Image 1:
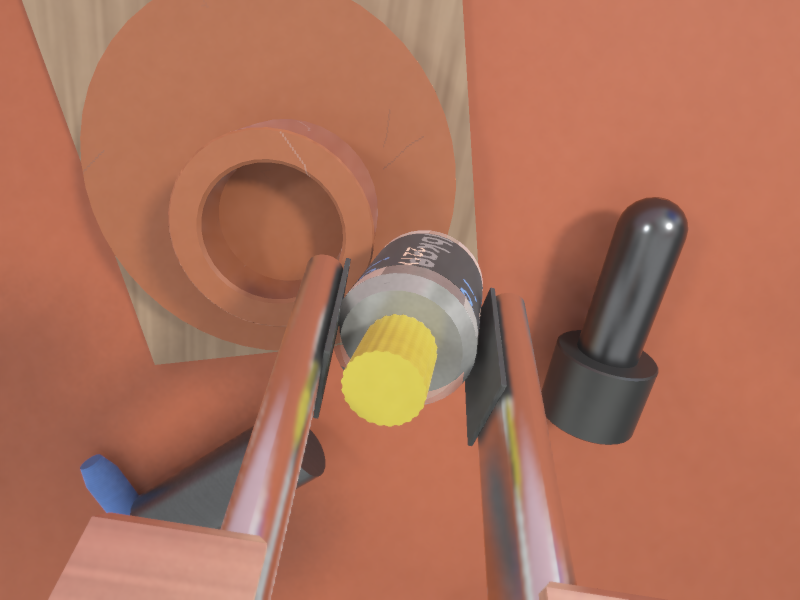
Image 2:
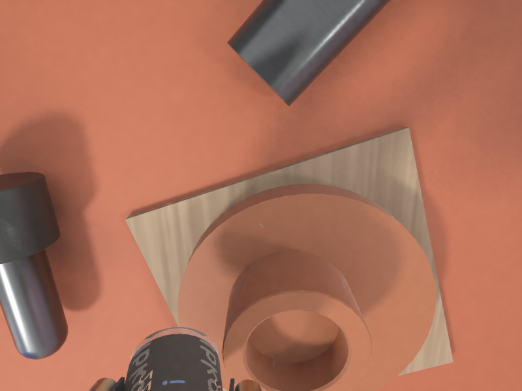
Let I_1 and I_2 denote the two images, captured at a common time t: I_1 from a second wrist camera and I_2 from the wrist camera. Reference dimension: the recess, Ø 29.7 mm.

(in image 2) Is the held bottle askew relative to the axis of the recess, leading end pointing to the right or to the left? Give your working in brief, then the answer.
Leading end at (175, 357)
10 mm back along its center line: (174, 388)
If it were straight, that would be at (165, 389)
The difference has a component of 7.9 px to the right
At about 4.09 px/mm, that's 7.9 / 4.09 = 1.9 mm
Its tail end leans asin(1.9 / 10) = 11° that way, so its leading end points to the left
So: left
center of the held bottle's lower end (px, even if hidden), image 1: (427, 282)
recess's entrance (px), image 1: (271, 235)
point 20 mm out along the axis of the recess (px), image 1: (245, 268)
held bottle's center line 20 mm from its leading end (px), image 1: (411, 320)
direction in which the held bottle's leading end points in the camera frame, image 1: [0.19, -0.37, 0.91]
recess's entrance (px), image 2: (297, 355)
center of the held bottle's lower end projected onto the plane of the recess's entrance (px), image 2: (178, 348)
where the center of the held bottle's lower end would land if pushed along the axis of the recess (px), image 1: (426, 276)
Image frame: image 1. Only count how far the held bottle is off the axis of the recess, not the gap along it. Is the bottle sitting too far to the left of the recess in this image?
No
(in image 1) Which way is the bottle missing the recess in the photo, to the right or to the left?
It's missing it to the right.
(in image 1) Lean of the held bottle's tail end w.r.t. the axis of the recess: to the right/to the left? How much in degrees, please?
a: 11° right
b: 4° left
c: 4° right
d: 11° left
d
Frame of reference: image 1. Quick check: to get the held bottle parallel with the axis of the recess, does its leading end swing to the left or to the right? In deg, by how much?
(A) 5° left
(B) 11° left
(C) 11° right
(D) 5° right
B
